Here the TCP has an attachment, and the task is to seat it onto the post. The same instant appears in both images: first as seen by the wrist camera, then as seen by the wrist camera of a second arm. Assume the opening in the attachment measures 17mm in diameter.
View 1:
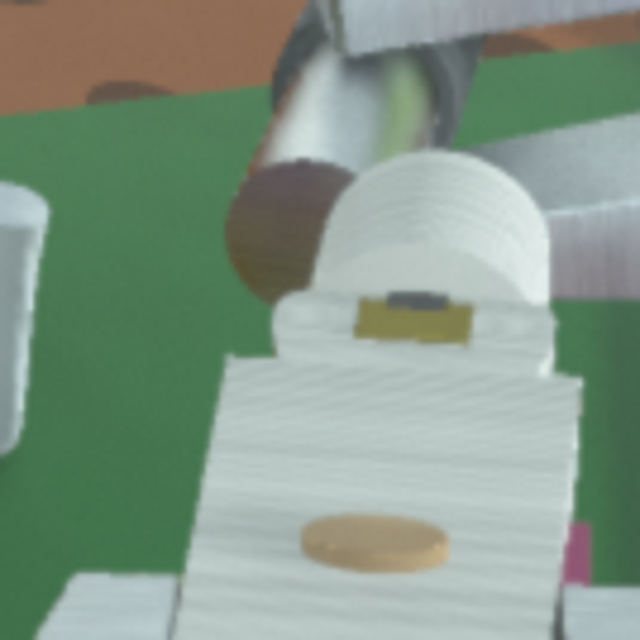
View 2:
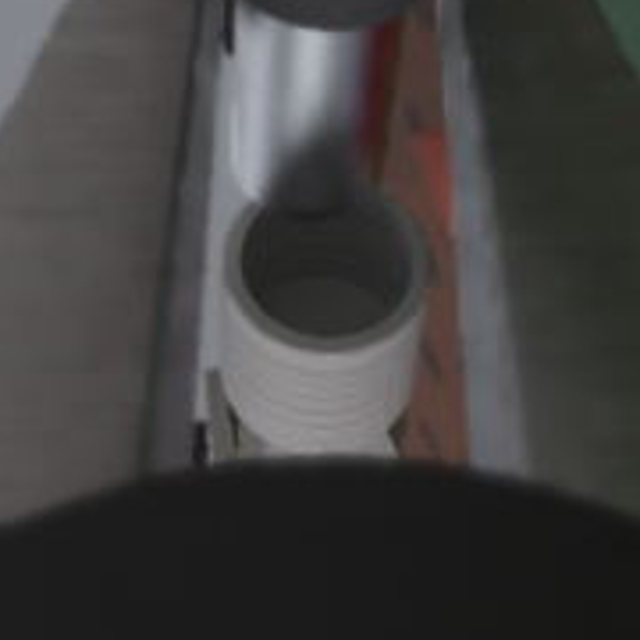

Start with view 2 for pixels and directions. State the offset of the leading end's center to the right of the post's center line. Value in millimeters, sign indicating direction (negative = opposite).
+3

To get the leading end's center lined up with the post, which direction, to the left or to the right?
left

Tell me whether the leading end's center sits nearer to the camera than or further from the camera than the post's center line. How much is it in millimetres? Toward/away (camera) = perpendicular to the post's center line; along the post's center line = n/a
nearer, 11 mm

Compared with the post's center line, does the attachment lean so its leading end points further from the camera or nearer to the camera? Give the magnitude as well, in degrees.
further, 3°

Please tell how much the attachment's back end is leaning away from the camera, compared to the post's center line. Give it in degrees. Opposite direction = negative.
-3

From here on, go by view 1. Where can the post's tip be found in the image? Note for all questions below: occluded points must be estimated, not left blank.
(309, 239)

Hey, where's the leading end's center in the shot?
(436, 256)

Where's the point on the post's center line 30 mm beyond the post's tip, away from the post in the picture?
(248, 389)

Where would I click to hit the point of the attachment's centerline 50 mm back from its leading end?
(392, 539)

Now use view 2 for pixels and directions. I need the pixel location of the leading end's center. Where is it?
(326, 259)

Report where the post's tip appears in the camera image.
(307, 153)

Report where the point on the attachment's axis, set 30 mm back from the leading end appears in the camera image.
(313, 408)

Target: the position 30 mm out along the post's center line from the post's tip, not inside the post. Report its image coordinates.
(294, 294)

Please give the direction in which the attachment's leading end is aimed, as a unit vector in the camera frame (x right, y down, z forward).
[0.05, -0.70, -0.71]

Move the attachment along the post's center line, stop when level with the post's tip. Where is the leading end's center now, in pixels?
(327, 256)

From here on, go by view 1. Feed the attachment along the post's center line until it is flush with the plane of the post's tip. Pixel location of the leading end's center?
(436, 253)
